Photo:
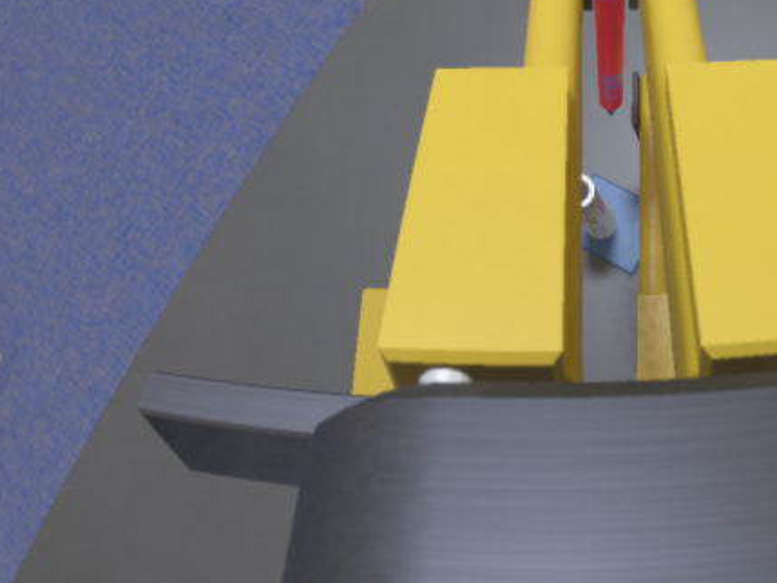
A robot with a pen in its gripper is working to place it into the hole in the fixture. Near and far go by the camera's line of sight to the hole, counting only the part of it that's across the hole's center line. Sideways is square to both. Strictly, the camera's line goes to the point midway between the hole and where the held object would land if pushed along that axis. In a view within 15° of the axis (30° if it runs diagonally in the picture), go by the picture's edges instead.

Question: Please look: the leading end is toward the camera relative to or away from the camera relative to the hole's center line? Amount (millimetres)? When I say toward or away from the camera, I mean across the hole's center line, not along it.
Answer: Away, 16.5 mm

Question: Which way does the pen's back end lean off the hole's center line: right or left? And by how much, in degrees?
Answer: Right, 8 degrees

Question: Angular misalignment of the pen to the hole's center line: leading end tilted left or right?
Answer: Left

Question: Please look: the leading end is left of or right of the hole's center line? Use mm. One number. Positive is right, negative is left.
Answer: +22.4

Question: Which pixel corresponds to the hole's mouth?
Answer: (576, 190)

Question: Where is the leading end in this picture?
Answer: (611, 115)

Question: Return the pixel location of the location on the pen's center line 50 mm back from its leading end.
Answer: (610, 48)

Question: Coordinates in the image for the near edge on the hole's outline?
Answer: (582, 201)

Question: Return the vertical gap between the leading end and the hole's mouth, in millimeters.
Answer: 1.4 mm

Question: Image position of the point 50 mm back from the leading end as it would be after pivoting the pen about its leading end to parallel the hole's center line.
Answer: (580, 49)

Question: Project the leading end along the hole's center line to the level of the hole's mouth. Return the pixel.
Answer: (611, 116)

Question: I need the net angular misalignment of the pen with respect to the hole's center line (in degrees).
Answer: 9 degrees
